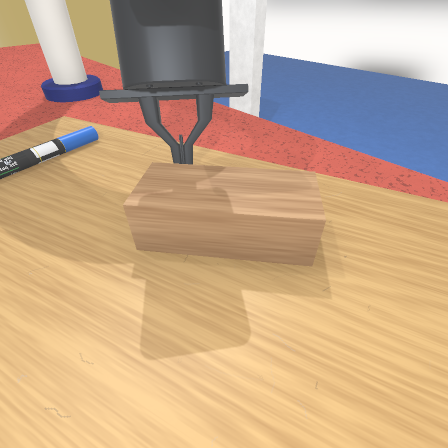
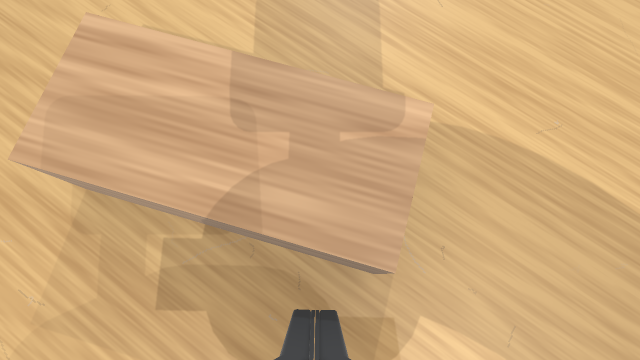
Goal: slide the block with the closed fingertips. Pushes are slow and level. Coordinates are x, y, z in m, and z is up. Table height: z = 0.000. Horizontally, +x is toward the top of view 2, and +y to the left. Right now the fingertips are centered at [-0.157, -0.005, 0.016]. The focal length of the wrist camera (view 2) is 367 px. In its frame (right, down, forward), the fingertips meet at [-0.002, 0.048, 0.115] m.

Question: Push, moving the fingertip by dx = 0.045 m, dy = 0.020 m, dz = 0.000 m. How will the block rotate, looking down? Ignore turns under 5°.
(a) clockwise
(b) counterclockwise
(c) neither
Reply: b
